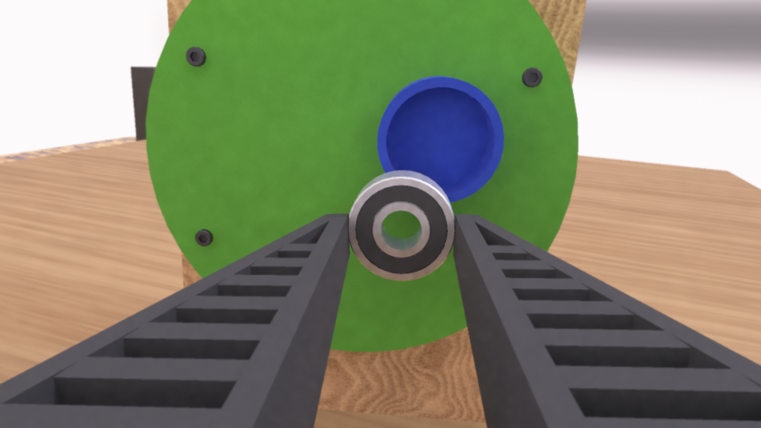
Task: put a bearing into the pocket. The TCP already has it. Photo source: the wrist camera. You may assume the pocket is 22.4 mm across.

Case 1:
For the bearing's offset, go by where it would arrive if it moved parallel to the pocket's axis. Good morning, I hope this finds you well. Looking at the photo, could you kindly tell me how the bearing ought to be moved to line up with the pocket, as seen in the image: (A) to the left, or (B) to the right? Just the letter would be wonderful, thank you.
B

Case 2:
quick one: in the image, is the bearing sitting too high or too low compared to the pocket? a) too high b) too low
b

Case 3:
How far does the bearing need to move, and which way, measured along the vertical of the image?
17 mm toward the top

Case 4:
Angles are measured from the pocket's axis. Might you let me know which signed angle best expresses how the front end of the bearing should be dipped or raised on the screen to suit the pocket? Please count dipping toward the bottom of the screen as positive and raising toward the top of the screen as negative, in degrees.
-3°

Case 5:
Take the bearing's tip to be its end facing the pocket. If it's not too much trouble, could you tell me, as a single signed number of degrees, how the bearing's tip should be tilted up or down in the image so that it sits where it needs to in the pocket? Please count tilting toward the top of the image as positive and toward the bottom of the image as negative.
+3°
